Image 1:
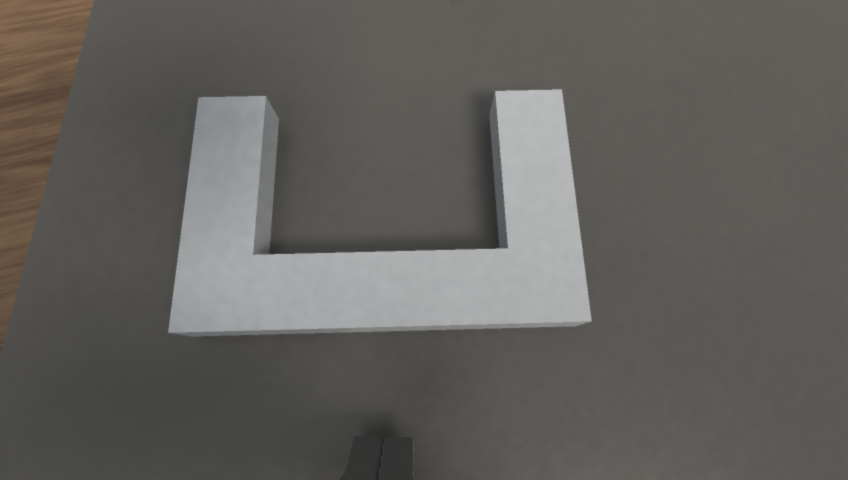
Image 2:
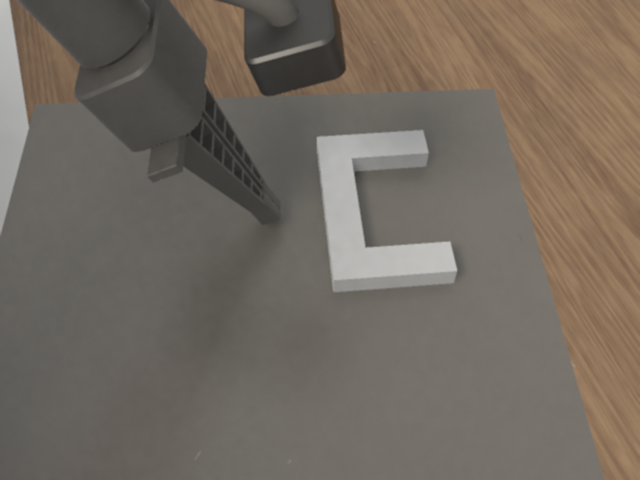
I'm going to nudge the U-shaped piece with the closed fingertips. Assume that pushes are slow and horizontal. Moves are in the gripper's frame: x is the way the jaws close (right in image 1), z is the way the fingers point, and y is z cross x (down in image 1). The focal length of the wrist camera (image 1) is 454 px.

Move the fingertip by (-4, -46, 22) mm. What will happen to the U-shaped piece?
It slides along with almost no turn.
